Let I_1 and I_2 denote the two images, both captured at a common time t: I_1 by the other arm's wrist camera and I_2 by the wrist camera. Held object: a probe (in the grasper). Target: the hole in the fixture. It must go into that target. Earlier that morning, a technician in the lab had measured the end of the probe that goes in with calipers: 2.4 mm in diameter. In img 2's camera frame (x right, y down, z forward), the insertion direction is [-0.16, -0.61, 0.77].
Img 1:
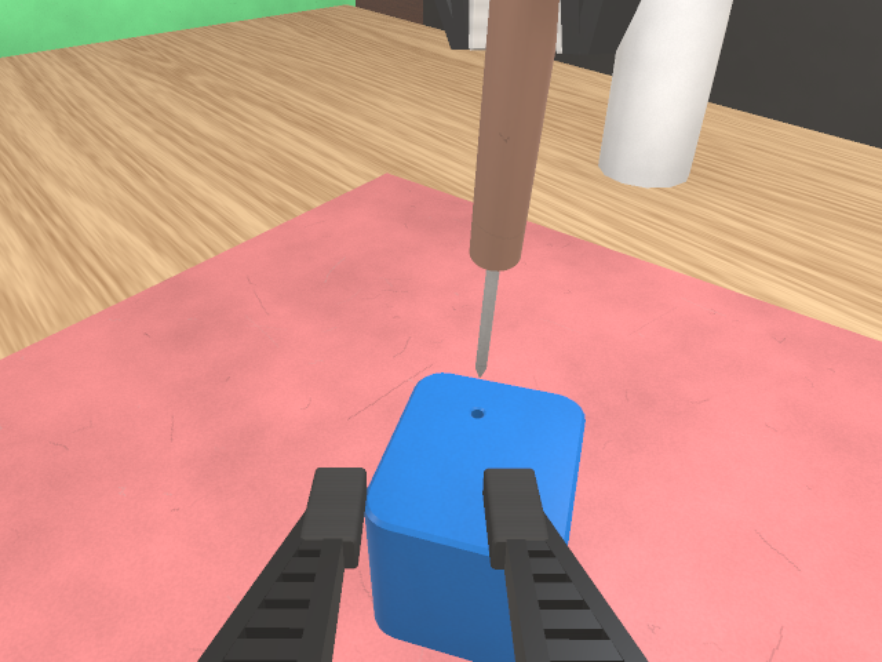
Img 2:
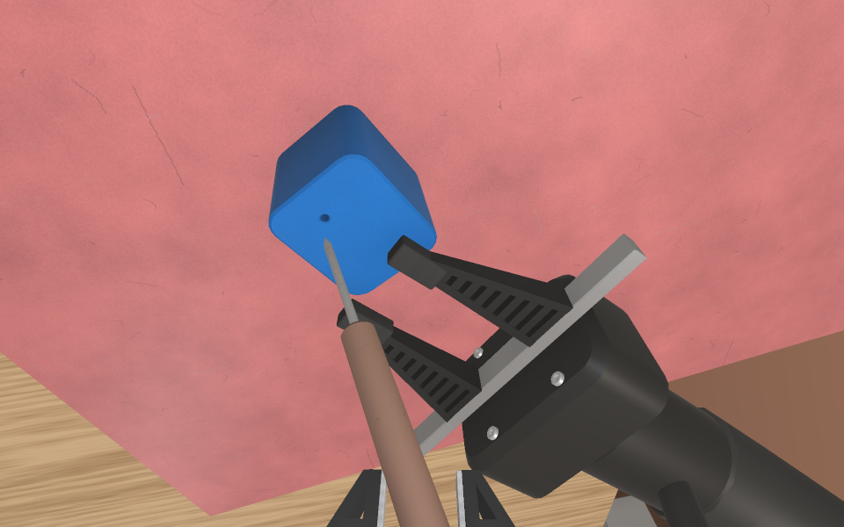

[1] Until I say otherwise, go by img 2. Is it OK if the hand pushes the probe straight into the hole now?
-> No. Tilt the probe's back end 12° left and 7° closer to the camera, pivoting on its leading end. Then slide it straight in.
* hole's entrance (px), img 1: (477, 412)
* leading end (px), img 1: (479, 377)
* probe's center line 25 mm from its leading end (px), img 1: (489, 301)
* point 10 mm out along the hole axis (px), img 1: (479, 379)
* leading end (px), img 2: (325, 237)
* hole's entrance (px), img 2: (324, 218)
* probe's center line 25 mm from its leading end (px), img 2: (345, 297)
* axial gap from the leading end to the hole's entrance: 10.8 mm
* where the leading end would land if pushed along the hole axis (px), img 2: (324, 218)
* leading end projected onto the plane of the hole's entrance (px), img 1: (477, 412)
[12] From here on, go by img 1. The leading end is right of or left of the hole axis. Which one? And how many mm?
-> 0.0 mm
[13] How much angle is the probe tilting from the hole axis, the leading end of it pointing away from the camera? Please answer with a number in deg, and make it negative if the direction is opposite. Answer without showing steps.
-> 14
